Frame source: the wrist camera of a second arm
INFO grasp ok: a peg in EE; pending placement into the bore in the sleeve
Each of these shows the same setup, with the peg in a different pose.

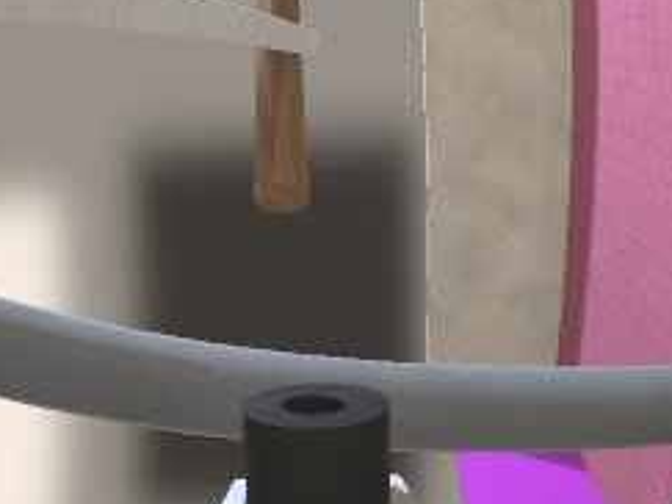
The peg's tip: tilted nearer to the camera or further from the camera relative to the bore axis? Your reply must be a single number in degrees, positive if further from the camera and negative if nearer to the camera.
-34

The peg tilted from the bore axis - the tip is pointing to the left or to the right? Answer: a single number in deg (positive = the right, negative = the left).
0

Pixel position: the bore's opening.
(315,403)

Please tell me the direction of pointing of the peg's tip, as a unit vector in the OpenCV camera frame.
[0.03, 0.90, -0.44]

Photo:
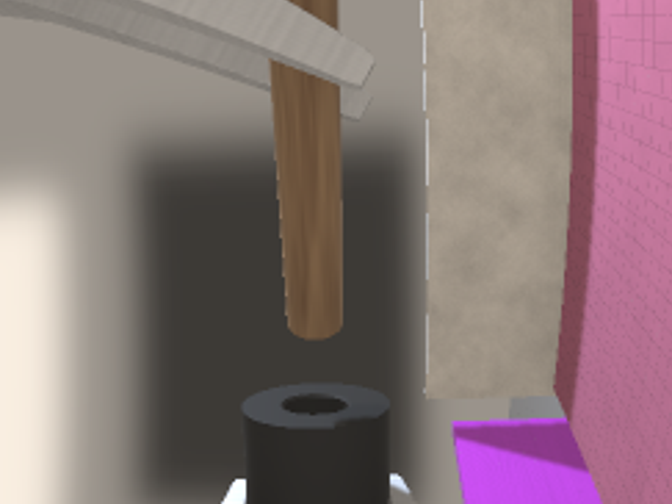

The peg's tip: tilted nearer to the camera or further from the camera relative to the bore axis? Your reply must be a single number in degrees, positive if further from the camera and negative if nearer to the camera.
30

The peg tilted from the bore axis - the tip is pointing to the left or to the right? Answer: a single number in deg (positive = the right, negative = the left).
1

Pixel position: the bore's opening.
(315,403)

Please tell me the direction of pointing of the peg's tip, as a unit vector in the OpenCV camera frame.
[0.05, 0.79, 0.62]

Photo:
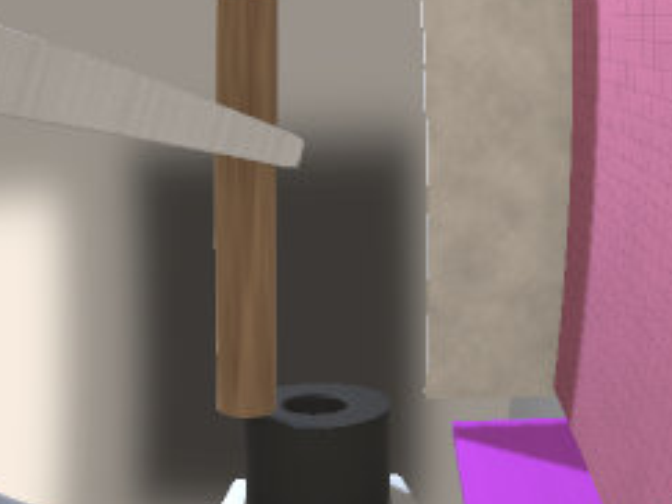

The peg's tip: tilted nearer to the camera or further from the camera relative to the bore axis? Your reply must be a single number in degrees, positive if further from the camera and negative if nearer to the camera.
1

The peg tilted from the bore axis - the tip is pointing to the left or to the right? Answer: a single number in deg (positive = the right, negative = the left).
-2

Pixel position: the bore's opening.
(315,403)

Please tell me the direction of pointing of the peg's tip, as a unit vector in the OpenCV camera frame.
[-0.01, 0.99, 0.16]

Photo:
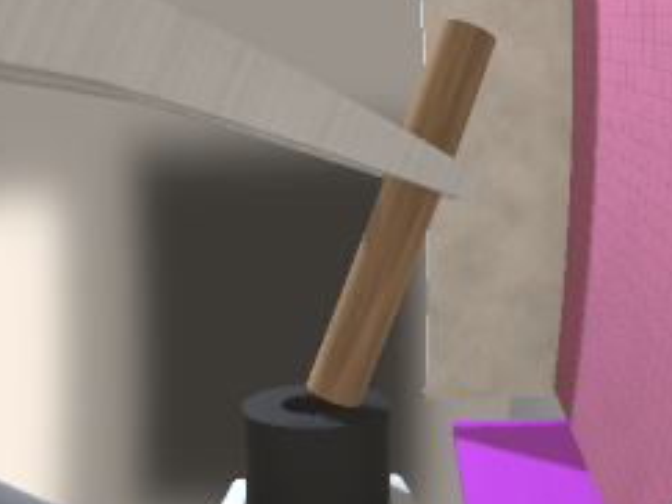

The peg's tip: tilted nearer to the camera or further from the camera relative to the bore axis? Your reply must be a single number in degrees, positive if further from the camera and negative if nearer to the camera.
1

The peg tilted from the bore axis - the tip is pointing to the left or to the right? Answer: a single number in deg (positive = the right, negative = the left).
-22

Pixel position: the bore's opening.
(315,403)

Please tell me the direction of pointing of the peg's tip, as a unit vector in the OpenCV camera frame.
[-0.34, 0.93, 0.16]

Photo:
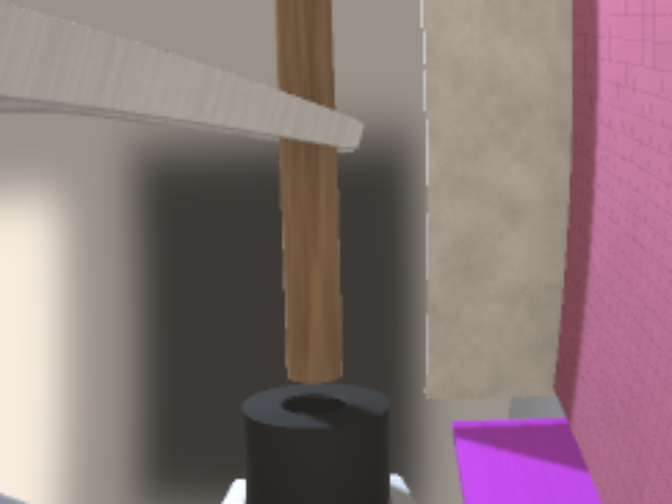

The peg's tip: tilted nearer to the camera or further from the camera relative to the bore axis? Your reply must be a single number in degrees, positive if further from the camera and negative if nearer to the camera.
0

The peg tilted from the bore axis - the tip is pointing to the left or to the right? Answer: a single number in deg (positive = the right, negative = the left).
0

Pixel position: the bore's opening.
(315,403)

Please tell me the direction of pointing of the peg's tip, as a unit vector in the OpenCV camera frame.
[0.03, 0.99, 0.15]

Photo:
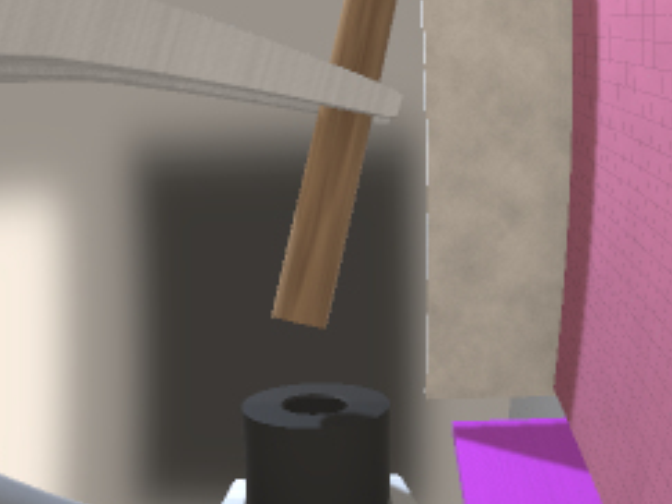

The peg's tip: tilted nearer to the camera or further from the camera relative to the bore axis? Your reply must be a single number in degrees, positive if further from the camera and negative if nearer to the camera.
-10

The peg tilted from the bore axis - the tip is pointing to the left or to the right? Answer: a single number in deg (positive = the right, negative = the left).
-14

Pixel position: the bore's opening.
(315,403)

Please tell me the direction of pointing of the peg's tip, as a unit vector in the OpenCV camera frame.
[-0.22, 0.98, -0.02]

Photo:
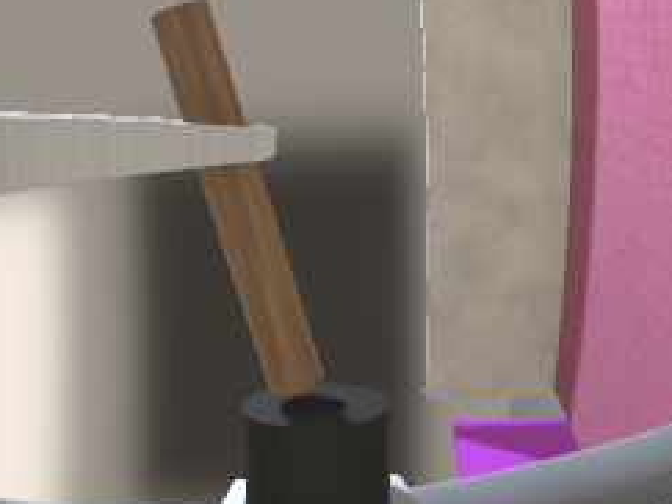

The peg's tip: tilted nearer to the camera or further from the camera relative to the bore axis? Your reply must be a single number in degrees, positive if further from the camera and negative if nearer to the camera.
7

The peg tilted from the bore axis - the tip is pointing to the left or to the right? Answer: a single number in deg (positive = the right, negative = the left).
15

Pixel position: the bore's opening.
(315,403)

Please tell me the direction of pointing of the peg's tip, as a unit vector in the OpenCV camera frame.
[0.29, 0.92, 0.25]

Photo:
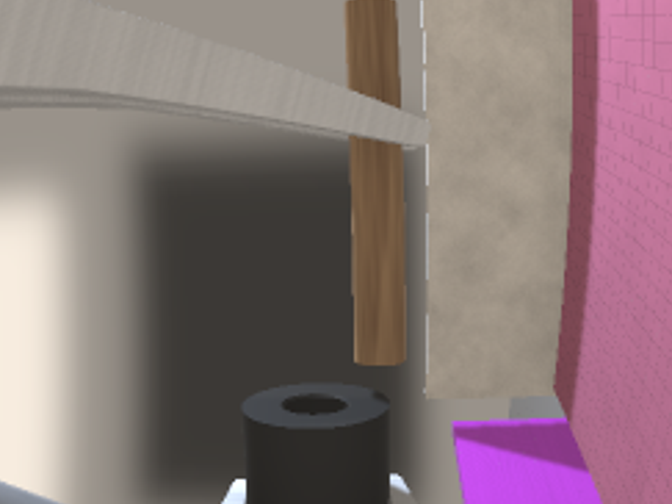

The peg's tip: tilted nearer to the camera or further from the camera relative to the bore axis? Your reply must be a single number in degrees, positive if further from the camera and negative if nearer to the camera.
0

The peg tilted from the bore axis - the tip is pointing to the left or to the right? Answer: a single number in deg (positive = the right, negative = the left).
0

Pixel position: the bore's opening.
(315,403)

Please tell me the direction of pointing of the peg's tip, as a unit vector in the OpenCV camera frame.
[0.03, 0.99, 0.15]
